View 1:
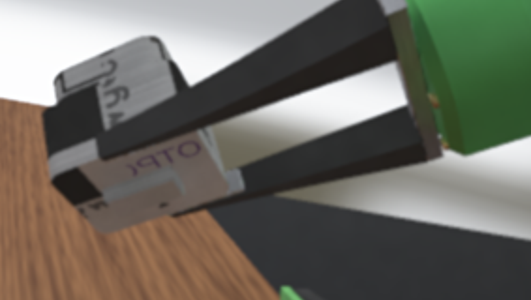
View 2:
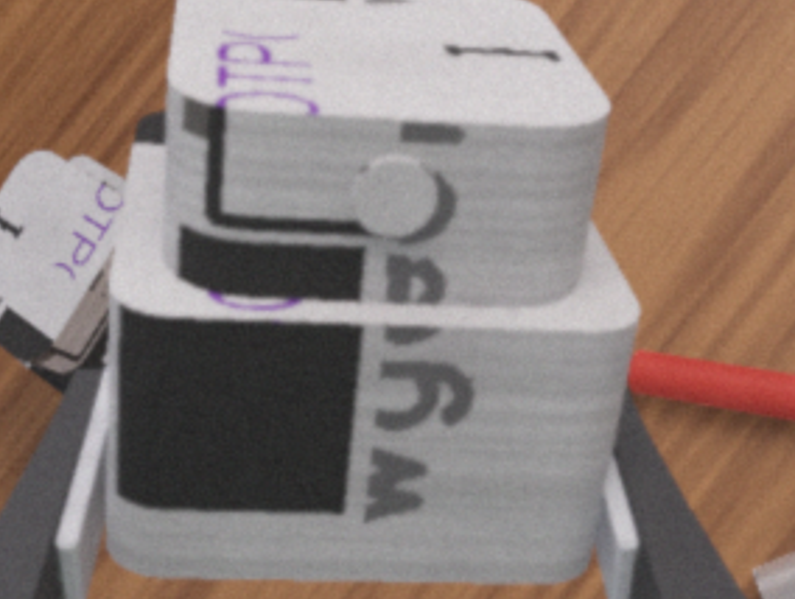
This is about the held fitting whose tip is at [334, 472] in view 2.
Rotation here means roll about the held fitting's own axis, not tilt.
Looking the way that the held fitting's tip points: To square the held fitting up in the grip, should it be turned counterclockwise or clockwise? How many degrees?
Clockwise, 5 degrees

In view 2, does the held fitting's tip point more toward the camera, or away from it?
Away
